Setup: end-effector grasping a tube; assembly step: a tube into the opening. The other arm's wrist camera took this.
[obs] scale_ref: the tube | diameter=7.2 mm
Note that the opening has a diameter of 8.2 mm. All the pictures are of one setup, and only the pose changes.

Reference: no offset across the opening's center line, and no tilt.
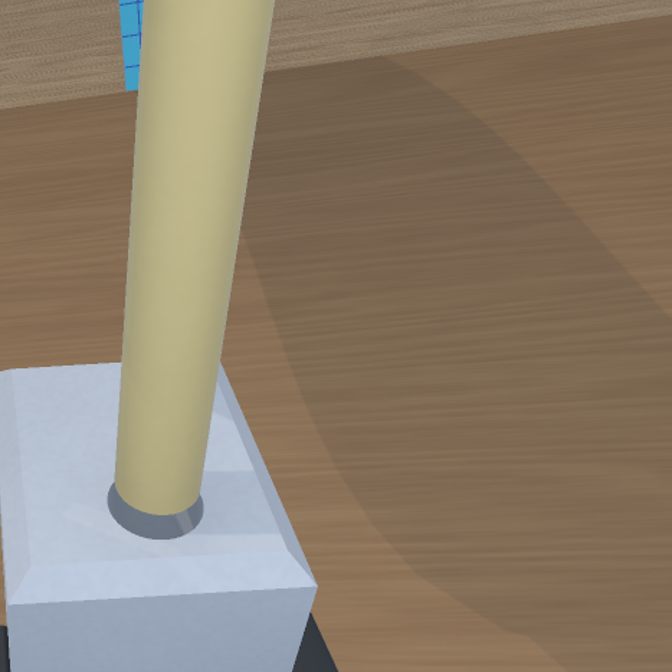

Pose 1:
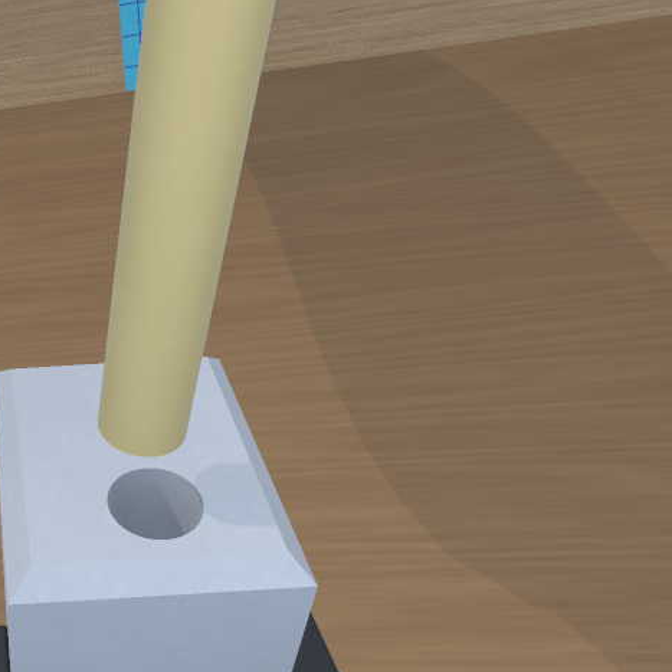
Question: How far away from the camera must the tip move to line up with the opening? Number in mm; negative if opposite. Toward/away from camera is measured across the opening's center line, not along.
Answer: -0.6

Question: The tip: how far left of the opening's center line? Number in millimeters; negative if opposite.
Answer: 1.7

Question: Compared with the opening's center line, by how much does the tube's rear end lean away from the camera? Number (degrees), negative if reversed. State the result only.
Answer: 0
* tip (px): (141, 425)
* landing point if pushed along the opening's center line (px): (135, 494)

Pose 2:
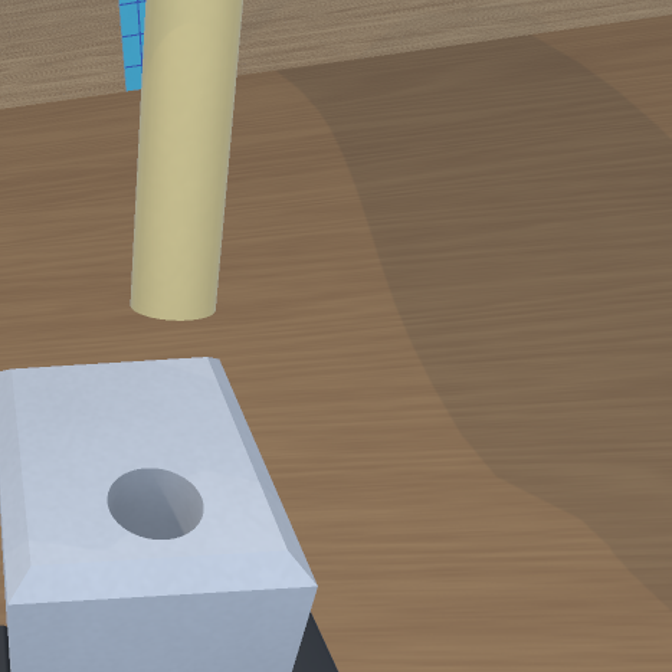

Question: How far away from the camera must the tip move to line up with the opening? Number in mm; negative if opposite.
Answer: -9.9

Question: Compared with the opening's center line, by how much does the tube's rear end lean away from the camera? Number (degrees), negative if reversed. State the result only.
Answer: 16
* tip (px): (172, 306)
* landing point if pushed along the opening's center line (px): (160, 425)

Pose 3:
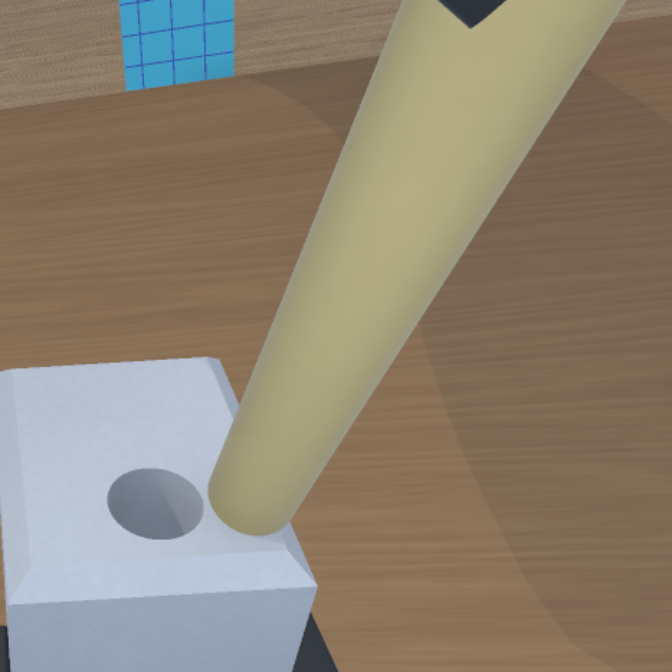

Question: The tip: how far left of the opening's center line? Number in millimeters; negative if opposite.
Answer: -7.7

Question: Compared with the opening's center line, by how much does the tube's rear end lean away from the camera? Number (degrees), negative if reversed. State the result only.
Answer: -17
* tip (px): (251, 495)
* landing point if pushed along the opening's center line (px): (248, 505)

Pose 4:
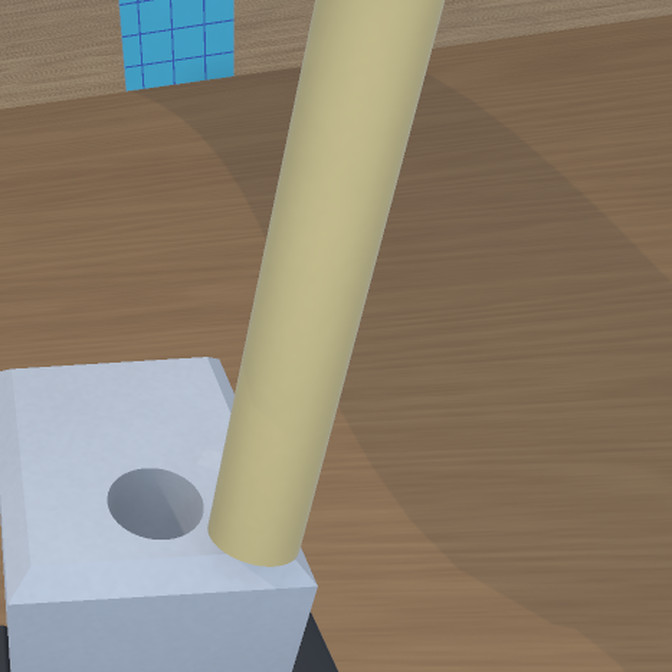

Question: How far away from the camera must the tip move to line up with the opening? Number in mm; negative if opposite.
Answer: 2.5

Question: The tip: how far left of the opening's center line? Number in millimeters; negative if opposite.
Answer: -8.2

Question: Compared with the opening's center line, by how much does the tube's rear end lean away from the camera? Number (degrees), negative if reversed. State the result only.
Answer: 14
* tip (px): (252, 537)
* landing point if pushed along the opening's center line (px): (251, 545)
